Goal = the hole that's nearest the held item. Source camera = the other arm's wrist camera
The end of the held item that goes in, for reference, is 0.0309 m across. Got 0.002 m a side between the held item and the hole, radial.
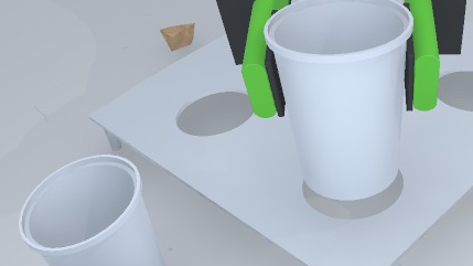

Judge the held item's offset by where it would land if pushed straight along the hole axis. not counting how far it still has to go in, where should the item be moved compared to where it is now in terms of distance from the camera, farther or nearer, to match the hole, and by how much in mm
farther, 5.4 mm
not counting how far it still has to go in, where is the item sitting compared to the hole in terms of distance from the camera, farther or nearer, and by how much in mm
nearer, 5.4 mm
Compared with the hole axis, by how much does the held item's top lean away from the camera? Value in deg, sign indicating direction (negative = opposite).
1
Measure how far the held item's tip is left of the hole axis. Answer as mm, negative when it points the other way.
0.3
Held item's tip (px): (350, 167)
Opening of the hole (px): (352, 183)
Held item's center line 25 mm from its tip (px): (344, 103)
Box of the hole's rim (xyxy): [302, 151, 403, 219]
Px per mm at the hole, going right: 2.9
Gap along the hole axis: 11.6 mm
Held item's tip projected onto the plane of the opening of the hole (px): (352, 193)
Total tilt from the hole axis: 1°
